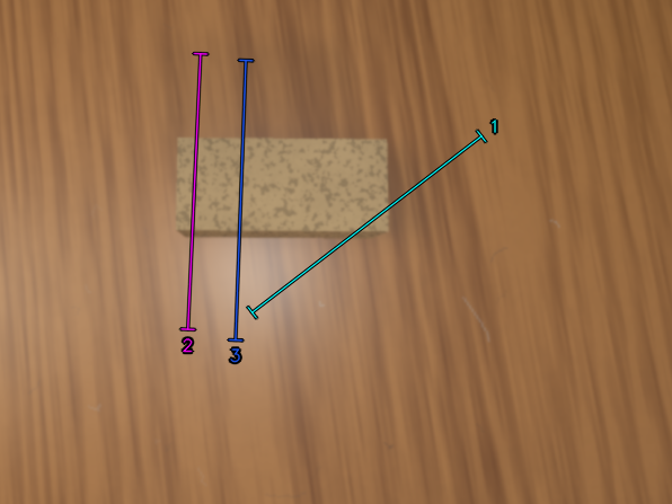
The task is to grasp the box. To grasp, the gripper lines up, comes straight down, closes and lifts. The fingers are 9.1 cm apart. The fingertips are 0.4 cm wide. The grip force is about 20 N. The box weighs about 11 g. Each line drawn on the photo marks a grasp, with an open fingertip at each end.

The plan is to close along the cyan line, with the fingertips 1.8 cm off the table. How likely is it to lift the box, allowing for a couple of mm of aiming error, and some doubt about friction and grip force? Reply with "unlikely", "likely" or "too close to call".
unlikely
